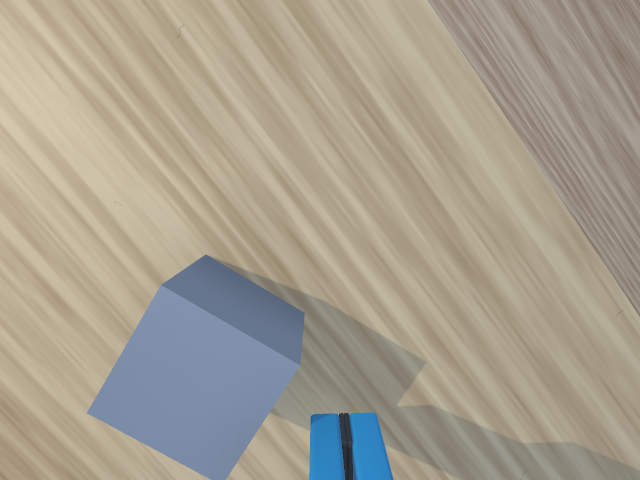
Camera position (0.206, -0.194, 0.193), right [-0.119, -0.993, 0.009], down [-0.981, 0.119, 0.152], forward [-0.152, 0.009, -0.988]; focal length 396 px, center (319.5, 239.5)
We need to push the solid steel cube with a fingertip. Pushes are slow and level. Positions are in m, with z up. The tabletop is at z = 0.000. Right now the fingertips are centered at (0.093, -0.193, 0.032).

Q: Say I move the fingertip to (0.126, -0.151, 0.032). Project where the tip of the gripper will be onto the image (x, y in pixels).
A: (239, 375)

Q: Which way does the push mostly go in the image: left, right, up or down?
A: left

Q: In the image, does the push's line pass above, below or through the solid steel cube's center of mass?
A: Through it

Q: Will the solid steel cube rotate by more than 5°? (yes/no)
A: no

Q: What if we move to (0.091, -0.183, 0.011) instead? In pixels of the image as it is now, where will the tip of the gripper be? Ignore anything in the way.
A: (321, 413)

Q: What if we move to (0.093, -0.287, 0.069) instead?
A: (616, 469)

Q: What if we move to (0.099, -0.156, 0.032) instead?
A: (260, 430)
